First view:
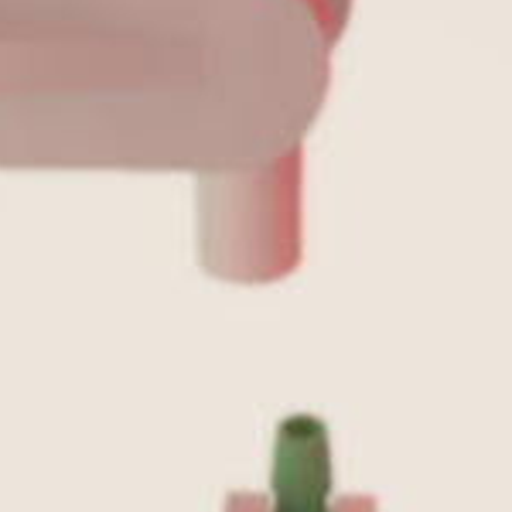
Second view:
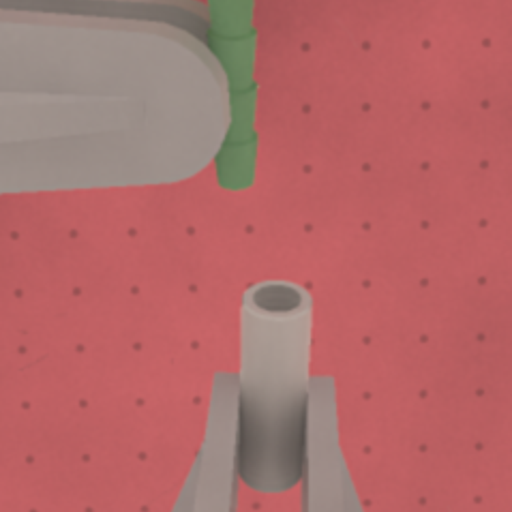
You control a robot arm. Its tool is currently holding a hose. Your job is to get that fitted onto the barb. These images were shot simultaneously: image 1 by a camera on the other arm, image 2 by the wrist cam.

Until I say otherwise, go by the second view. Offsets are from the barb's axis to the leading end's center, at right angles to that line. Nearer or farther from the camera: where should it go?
farther
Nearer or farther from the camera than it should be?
nearer
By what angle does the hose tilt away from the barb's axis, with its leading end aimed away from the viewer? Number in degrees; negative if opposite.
0
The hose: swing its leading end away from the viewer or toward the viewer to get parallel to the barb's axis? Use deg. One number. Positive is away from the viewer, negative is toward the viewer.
0
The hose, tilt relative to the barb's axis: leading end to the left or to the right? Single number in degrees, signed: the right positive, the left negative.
2
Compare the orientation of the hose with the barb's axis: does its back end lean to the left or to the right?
Left
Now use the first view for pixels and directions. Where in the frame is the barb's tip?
(302, 429)
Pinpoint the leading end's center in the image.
(248, 257)
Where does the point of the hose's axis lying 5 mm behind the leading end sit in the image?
(247, 200)
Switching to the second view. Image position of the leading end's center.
(277, 298)
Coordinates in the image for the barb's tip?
(236, 181)
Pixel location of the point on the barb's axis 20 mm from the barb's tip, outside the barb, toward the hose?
(240, 330)
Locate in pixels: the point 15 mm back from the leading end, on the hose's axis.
(273, 402)
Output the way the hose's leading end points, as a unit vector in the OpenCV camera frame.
[0.02, -0.82, -0.57]
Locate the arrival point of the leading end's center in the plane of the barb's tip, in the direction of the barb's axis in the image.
(276, 203)
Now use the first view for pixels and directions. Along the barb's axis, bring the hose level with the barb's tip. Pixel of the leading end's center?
(249, 386)
